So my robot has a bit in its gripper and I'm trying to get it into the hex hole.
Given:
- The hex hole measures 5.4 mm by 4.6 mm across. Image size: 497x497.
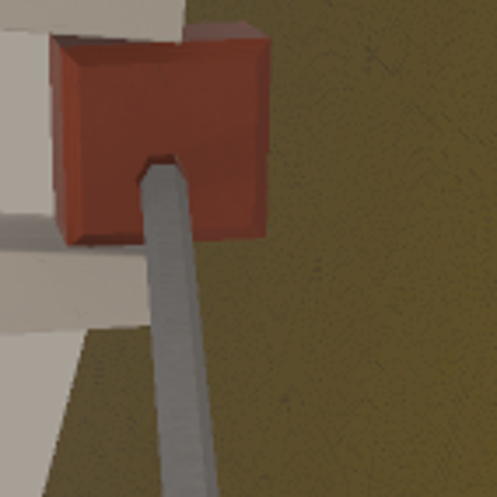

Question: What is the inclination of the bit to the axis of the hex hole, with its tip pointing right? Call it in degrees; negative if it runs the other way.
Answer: 4
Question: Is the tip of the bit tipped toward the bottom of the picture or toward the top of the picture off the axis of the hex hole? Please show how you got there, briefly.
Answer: Tip at [163, 181]
30 mm back along its center line: [179, 365]
If it were straight, that would be at [213, 247]
The difference has a component of 122.9 px toward the bottom of the picture
At about 11.78 px/mm, that's 122.9 / 11.78 = 10.4 mm
Its back end leans asin(10.4 / 30) = 20° that way, so its tip points toward the top of the picture
Final answer: up
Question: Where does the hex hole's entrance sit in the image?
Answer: [162, 179]
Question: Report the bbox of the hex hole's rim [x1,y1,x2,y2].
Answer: [137, 154, 187, 204]
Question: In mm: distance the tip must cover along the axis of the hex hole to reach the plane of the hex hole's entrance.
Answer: Hard to tell when looking along the axis: about 0 to 7 mm. A look from the side would settle it.
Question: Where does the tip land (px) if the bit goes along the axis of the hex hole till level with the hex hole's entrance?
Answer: [162, 179]
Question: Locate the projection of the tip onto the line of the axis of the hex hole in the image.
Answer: [163, 181]
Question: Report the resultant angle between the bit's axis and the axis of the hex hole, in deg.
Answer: 21 degrees
